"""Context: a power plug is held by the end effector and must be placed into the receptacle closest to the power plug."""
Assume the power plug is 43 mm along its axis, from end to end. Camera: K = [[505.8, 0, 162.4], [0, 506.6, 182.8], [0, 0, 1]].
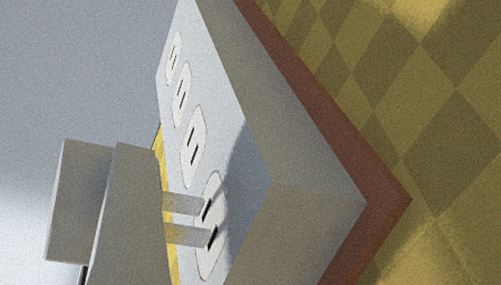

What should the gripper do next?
Turn the power plug 6° counterclockwise, as seen from its tail end. Then push it straight in.
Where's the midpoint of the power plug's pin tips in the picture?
(204, 222)
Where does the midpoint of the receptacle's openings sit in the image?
(209, 223)
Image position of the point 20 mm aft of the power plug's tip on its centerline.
(136, 211)
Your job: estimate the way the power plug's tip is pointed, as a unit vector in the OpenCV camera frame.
[0.96, 0.17, 0.23]
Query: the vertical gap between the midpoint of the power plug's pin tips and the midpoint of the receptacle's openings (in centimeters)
0.13
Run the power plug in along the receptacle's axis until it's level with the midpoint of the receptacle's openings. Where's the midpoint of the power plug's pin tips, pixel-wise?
(209, 223)
